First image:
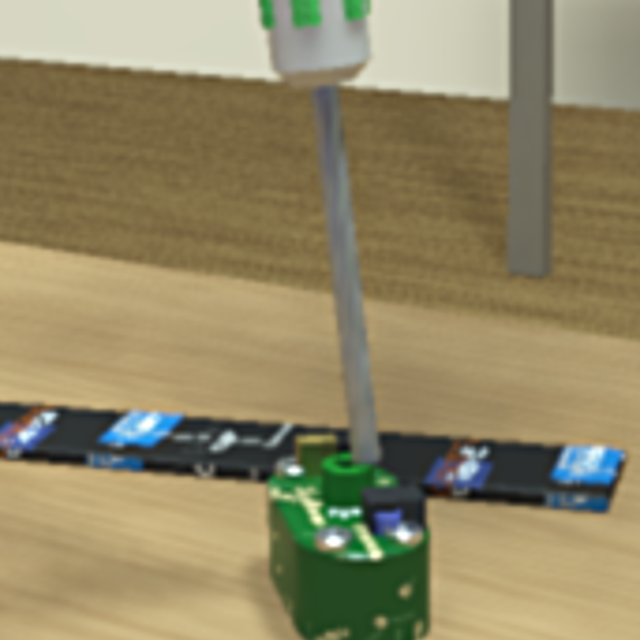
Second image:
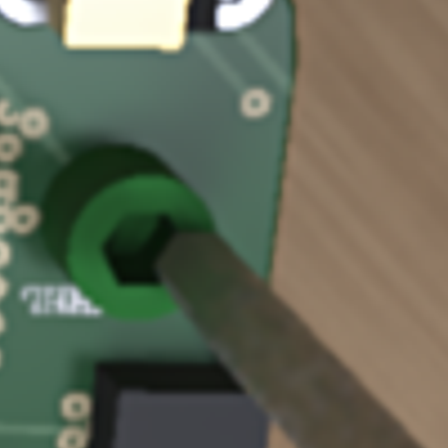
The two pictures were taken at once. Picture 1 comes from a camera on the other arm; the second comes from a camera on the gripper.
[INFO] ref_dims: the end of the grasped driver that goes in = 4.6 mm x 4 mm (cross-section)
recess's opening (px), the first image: (347, 463)
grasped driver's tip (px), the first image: (366, 461)
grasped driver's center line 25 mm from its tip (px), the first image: (350, 315)
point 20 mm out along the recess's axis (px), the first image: (346, 348)
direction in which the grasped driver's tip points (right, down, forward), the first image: [0.13, 0.98, 0.16]
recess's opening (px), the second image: (143, 249)
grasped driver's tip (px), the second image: (194, 265)
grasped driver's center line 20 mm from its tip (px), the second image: (276, 357)
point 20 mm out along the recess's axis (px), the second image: (248, 367)
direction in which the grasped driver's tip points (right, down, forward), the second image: [-0.01, -0.23, 0.97]
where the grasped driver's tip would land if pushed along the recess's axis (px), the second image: (192, 263)
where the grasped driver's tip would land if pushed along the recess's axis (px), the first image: (366, 463)
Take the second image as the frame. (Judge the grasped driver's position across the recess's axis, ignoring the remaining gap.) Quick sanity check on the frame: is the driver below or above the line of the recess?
Below
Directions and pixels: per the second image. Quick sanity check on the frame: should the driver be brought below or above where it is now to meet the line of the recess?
Above
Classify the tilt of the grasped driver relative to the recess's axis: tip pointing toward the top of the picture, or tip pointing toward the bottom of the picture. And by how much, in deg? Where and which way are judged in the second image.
4° down
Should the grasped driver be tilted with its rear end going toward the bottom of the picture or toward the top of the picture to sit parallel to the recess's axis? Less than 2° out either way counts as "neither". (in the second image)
down
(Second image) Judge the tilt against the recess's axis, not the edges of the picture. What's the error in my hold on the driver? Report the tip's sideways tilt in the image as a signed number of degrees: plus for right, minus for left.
4°
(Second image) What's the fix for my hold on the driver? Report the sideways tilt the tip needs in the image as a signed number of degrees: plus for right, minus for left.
-4°
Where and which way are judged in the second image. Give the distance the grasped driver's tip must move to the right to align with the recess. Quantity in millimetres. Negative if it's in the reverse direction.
-2.9
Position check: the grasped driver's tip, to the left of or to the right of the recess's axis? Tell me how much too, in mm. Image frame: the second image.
2.9 mm right
